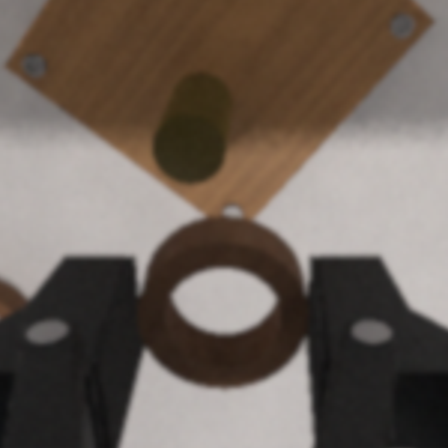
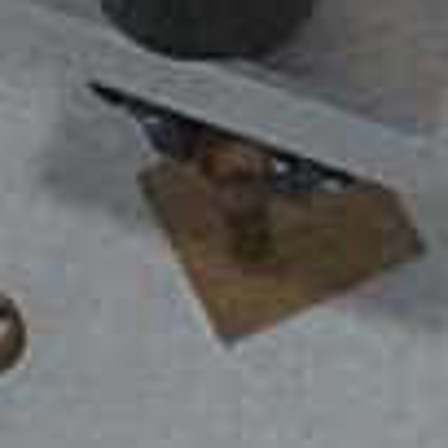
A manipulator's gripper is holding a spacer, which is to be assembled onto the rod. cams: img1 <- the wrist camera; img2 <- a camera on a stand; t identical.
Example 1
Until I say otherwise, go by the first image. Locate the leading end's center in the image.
[224, 288]
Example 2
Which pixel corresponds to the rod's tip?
[188, 150]
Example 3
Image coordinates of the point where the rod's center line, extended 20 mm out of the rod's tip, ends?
[177, 190]
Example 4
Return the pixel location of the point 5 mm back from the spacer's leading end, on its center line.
[224, 303]
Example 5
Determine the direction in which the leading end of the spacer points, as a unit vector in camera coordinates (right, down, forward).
[-0.04, -0.47, 0.88]
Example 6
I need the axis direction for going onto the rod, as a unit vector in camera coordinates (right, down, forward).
[0.00, -0.49, 0.87]
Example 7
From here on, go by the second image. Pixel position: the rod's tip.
[241, 190]
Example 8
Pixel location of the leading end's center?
[242, 169]
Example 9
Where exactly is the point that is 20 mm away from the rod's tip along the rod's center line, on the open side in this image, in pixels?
[235, 156]
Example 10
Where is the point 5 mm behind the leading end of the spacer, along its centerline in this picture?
[241, 160]
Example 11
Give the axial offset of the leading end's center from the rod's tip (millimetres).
35 mm
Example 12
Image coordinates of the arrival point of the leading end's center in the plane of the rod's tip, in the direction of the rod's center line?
[252, 229]
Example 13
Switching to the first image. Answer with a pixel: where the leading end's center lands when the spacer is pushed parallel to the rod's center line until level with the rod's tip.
[233, 200]
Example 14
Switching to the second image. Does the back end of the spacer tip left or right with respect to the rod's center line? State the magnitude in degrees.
right, 2.5 degrees
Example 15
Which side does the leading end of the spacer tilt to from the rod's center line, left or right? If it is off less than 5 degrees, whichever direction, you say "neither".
neither
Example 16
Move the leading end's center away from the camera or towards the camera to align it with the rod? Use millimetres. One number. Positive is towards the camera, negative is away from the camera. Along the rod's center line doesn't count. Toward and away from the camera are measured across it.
-14
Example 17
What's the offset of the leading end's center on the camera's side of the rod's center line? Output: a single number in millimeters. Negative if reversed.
14
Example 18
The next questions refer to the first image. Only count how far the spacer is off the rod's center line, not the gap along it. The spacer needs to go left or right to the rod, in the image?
Left
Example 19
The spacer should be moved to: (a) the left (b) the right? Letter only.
a
